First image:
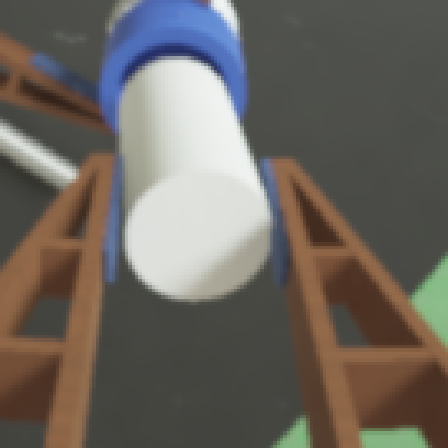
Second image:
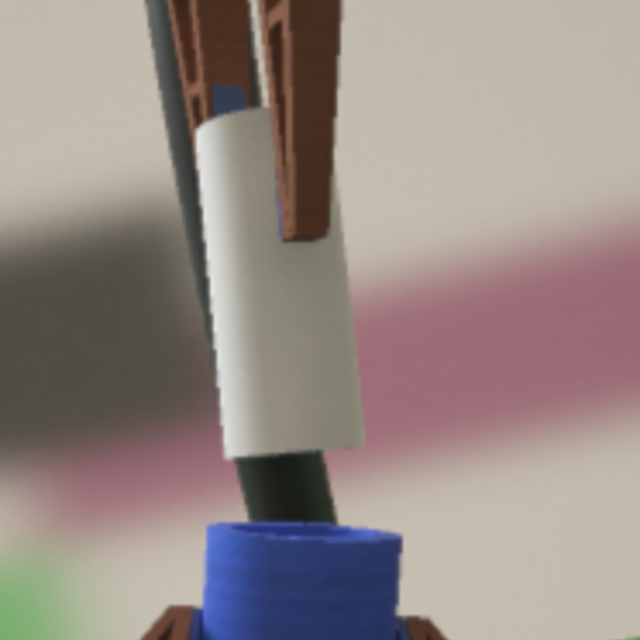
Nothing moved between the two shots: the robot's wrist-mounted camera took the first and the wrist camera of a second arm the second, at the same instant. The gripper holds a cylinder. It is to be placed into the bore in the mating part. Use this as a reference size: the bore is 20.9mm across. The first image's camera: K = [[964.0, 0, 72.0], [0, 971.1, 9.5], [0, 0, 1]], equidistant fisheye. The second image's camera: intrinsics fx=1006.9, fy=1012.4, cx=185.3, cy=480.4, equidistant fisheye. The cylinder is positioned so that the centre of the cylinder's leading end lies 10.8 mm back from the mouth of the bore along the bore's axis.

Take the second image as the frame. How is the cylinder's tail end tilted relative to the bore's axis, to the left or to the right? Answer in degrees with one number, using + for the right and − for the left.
-7.9
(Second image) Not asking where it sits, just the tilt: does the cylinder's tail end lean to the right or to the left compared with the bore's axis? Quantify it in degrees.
left, 7.9°
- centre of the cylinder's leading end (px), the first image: [173, 112]
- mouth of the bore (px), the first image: [173, 94]
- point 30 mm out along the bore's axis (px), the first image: [173, 179]
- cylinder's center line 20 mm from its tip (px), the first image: [183, 157]
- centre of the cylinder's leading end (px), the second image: [295, 451]
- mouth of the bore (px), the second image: [304, 530]
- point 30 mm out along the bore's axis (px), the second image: [314, 314]
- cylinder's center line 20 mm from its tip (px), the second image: [281, 308]
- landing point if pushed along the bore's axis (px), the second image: [291, 530]
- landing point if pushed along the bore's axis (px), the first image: [173, 84]
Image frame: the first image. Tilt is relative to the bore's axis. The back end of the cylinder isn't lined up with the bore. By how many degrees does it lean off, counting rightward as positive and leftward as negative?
+4.3°
